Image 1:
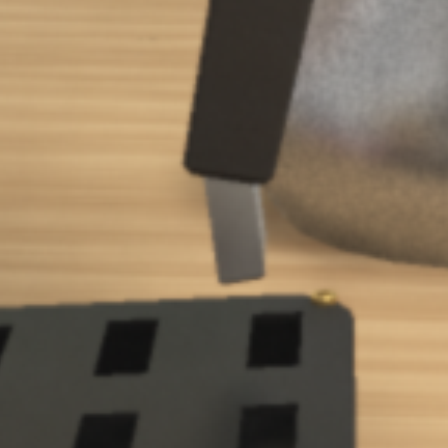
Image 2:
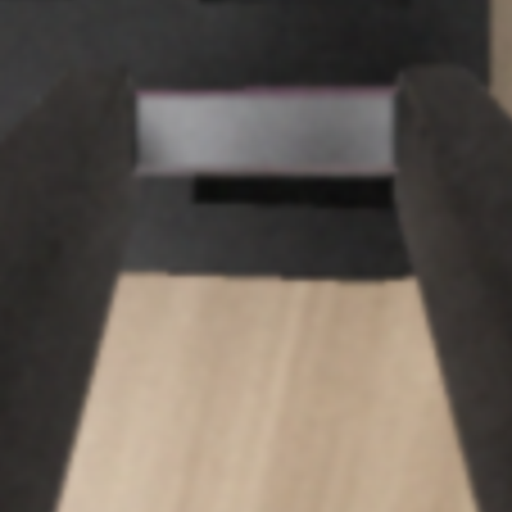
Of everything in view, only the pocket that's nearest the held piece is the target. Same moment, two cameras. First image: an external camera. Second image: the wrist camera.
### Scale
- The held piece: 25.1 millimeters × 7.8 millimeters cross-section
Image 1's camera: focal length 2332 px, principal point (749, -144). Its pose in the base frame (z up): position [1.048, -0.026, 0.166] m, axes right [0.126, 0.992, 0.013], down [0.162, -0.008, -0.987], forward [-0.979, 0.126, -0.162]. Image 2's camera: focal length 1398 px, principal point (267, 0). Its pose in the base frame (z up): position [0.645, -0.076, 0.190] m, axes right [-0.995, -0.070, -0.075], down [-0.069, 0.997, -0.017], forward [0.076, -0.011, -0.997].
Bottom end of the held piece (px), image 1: (243, 261)
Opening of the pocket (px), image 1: (275, 339)
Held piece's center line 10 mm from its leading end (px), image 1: (235, 205)
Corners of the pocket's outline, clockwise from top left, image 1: (251, 313), (302, 311), (300, 366), (245, 368)
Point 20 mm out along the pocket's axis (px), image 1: (272, 229)
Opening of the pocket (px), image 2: (299, 170)
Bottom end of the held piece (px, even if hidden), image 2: (276, 139)
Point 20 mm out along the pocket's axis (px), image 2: (289, 189)
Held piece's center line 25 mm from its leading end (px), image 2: (266, 132)
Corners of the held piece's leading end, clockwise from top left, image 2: (172, 112), (379, 111), (380, 166), (172, 167)
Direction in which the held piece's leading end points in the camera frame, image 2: [0.04, 0.13, 0.99]
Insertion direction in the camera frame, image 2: [0.07, 0.02, 1.00]
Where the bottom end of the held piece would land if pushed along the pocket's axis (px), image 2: (284, 129)
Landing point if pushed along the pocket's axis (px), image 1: (245, 344)

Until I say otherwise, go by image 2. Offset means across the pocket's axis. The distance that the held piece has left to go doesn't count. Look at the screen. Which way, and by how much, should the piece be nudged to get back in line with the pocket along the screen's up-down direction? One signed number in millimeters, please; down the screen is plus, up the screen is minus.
+5.1 mm

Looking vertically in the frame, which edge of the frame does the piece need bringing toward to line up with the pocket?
The bottom edge

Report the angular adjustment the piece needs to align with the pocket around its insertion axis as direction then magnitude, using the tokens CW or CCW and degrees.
CW 2

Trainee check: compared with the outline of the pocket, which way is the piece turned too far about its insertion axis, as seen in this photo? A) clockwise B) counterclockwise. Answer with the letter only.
B

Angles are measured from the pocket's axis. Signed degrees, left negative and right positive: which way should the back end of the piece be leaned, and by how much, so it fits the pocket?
-2°

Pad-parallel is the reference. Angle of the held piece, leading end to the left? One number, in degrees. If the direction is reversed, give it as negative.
-2

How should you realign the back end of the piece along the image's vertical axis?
Tilt it down

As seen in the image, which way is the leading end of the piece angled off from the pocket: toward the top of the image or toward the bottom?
bottom

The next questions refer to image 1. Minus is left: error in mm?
-5.1 mm
